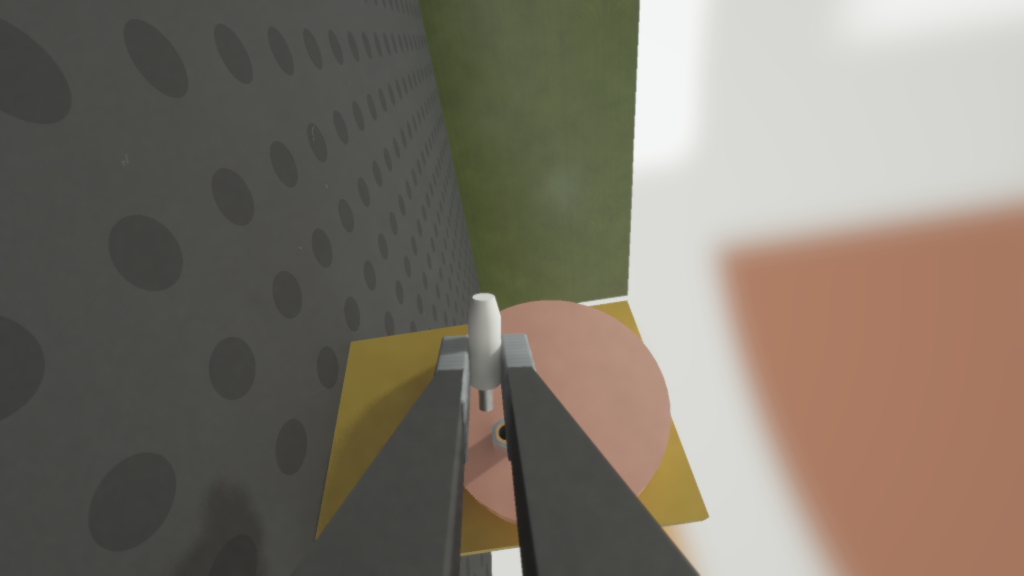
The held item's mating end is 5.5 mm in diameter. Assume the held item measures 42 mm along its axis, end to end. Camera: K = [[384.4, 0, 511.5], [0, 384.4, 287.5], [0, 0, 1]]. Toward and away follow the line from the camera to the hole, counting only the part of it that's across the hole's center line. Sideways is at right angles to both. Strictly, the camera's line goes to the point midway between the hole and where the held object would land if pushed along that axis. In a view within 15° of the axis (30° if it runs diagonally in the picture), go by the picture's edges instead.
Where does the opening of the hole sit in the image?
x=505, y=432
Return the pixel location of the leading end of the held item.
x=486, y=408
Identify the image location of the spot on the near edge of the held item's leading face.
x=488, y=411
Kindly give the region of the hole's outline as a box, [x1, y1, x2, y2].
[498, 424, 513, 440]
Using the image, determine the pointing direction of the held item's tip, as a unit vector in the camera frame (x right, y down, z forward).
[0.00, 0.95, 0.30]
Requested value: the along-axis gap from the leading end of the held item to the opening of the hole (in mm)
26 mm
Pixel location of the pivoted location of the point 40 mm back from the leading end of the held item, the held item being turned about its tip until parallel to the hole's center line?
x=464, y=354
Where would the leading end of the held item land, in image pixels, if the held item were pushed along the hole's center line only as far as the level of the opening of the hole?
x=496, y=432
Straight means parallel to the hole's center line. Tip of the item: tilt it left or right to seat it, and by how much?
Right by 16°
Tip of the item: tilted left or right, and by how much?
Left by 16°
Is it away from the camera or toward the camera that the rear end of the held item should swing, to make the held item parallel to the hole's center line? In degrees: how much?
toward, 30 deg
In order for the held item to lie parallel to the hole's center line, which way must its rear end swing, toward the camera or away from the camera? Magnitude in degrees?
toward, 30 deg
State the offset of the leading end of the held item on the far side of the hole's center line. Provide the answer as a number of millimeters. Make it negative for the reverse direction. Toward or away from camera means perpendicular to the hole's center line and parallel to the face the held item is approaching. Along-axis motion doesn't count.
2
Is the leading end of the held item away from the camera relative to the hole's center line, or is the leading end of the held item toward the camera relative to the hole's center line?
away
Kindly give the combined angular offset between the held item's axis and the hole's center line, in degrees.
34 deg
